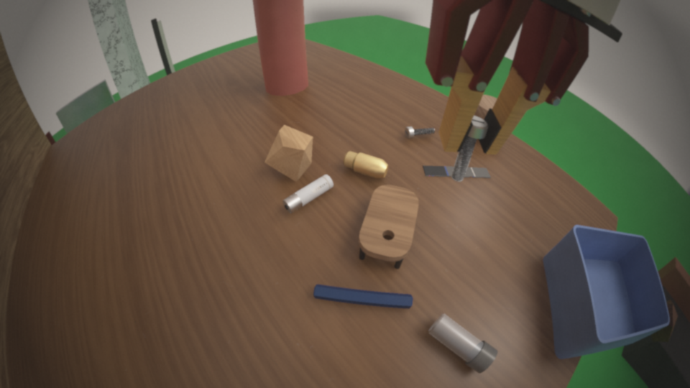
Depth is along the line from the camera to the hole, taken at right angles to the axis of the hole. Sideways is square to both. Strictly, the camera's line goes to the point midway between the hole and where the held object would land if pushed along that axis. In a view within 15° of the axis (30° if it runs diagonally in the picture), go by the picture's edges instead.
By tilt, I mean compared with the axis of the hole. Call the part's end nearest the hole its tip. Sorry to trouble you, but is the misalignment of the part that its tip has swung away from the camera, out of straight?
No
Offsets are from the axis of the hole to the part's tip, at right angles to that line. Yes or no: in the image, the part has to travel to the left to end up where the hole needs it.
Yes
